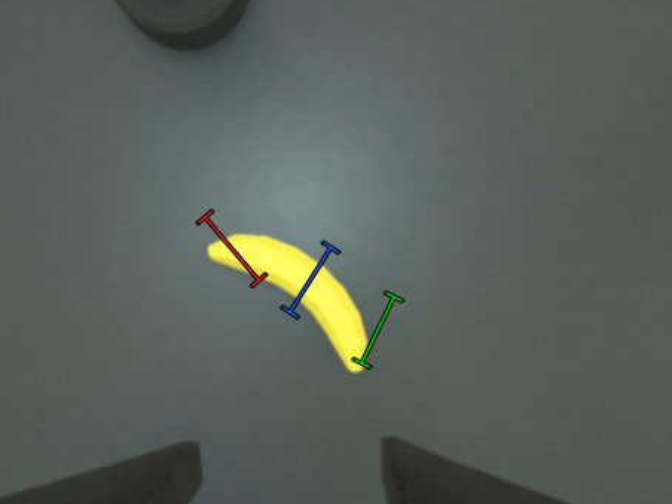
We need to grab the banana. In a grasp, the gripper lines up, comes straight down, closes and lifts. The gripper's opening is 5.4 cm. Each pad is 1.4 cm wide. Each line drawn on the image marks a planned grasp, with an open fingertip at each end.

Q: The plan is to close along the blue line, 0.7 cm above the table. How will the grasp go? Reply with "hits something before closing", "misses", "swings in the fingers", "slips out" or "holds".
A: holds
